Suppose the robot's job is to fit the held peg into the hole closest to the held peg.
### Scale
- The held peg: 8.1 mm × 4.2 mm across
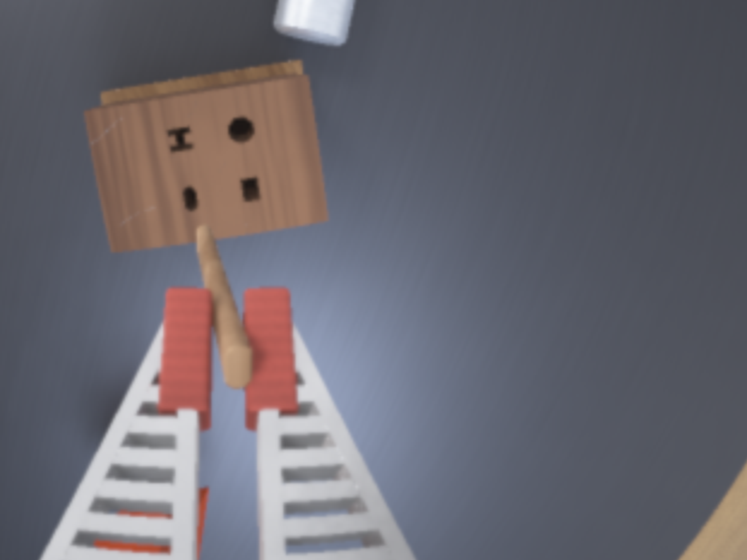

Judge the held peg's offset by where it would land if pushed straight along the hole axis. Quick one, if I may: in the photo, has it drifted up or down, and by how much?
Down, 2.3 mm

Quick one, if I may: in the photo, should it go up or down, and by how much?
Up, 2.3 mm

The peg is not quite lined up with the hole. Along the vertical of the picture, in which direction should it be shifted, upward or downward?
Upward

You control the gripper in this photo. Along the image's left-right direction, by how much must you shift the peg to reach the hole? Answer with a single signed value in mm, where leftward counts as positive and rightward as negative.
+5.9 mm

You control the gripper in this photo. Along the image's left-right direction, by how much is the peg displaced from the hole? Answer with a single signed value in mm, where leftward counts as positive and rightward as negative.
-5.9 mm

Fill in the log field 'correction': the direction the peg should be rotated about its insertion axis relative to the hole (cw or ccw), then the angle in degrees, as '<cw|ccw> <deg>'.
ccw 9.1

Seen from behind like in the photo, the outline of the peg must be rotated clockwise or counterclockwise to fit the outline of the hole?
counterclockwise

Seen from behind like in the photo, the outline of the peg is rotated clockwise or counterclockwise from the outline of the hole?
clockwise

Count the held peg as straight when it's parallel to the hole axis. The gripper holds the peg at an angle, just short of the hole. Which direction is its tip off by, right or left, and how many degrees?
Left, 6.7 degrees

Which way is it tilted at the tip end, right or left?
left

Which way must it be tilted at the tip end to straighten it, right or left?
right
